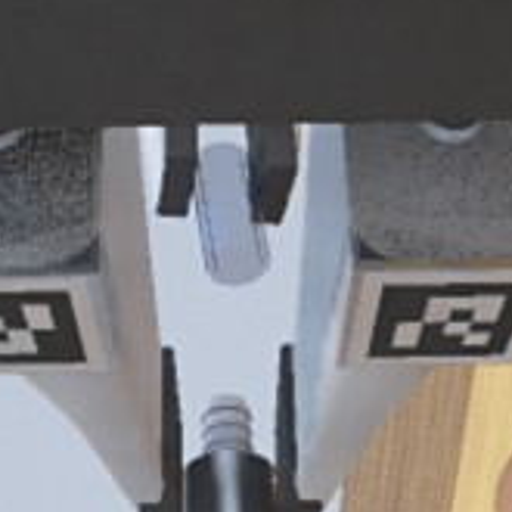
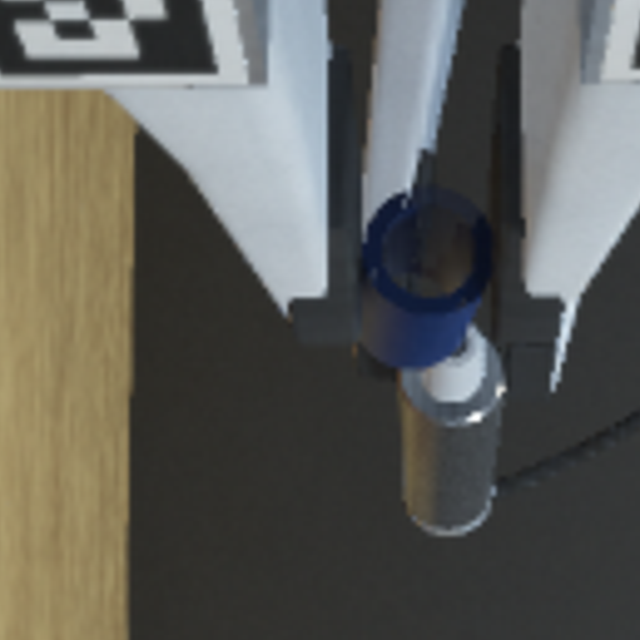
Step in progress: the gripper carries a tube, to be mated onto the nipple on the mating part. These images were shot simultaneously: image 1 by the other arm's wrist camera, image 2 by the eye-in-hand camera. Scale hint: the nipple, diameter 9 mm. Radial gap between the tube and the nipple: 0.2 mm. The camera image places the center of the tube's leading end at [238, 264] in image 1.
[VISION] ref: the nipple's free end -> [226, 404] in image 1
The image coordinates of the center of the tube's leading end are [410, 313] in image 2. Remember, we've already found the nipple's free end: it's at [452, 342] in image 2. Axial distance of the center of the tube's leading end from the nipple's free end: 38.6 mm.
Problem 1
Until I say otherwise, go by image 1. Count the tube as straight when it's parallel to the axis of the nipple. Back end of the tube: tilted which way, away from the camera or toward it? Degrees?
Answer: Away from the camera, 7°
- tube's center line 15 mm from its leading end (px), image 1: [228, 211]
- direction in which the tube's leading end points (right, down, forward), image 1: [0.13, 0.82, -0.56]
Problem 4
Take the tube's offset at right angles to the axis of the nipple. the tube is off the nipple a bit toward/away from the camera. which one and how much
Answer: away, 10.7 mm
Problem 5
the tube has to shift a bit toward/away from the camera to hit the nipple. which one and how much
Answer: toward, 10.7 mm
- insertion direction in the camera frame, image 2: [0.03, 0.35, 0.94]
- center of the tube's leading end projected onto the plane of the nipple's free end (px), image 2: [414, 412]
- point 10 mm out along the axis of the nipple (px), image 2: [453, 317]
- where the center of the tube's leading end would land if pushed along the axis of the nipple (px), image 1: [246, 433]
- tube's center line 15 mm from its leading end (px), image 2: [420, 283]
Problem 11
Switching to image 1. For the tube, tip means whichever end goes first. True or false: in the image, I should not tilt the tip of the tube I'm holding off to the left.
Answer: False
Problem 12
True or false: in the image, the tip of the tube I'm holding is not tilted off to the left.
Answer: True
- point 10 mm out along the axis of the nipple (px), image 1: [224, 356]
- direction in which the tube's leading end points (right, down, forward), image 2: [-0.05, 0.23, 0.97]
